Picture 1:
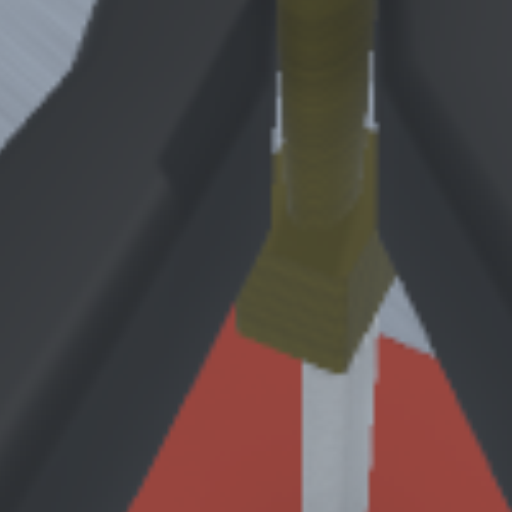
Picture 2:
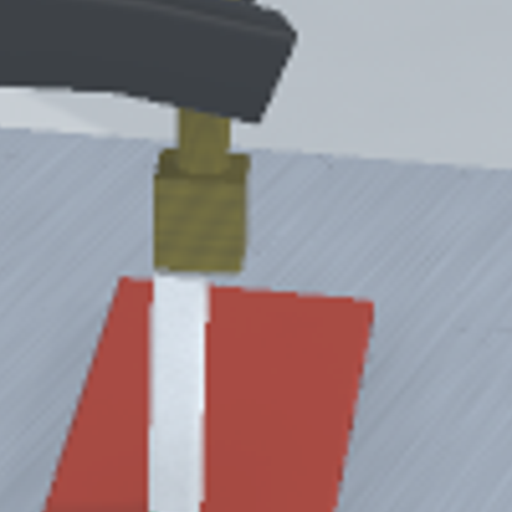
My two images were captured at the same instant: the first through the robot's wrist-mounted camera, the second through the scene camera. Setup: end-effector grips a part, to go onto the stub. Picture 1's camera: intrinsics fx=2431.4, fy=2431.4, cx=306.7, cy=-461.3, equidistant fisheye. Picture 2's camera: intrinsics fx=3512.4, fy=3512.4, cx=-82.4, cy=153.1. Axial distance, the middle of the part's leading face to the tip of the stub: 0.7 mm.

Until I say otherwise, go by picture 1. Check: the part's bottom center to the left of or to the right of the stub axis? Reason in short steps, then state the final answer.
Bottom at (323, 292), stub at (340, 335)
Gap along the axis ≈ 0.7 mm
Pushed straight on, it lands at (323, 297)
Its miss has a component of 18.1 px left
Scale that way ≈ 15.27 px/mm
Offset = 18.1 / 15.27 = 1.2 mm
Answer: Left
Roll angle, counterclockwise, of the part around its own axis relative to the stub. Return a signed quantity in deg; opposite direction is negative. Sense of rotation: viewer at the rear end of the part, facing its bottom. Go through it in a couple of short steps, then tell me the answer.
Across its bottom, its midline runs from (269, 270) to (377, 313)
Matched to the stub, that would run from (270, 269) to (377, 315)
So it's rolled about 2° counterclockwise
Answer: 2
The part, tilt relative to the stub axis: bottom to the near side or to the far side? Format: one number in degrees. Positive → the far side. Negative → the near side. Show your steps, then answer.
Bottom at (323, 292)
30 mm back along its center line: (326, 25)
If it were straight, that would be at (328, 25)
The difference has a component of 0.7 px to the near side
At about 14.31 px/mm, that's 0.7 / 14.31 = 0.0 mm
Its rear end leans asin(0.0 / 30) = 0° that way
Answer: 0
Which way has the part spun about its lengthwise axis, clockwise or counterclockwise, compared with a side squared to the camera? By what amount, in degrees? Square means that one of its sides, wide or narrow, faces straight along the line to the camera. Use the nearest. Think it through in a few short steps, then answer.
Across its bottom, its midline runs from (269, 270) to (377, 313)
Square to the camera, that would run from (263, 291) to (383, 292)
So it's rolled about 24° clockwise
Answer: Clockwise, 24°
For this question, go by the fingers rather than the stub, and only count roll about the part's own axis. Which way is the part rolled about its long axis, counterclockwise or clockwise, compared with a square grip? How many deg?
Clockwise, 24°
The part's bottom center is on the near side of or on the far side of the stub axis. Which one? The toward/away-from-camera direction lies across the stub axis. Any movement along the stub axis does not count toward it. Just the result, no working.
Far side
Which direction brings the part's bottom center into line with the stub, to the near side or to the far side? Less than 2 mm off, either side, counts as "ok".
Near side
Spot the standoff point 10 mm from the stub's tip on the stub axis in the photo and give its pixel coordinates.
(342, 258)
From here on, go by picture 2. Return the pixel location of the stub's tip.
(180, 270)
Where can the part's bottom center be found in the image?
(200, 258)
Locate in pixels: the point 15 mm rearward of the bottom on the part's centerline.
(202, 148)
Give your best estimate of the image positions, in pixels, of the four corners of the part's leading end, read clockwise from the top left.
(159, 239), (247, 246), (241, 276), (152, 270)
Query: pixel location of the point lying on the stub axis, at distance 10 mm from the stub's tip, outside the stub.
(182, 198)
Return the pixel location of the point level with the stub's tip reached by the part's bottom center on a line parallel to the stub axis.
(200, 263)
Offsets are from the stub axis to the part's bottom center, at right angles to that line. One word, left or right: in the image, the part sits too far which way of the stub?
right
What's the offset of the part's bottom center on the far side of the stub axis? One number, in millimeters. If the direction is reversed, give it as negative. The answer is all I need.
2.0
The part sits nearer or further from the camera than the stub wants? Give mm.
Further, 2.0 mm.
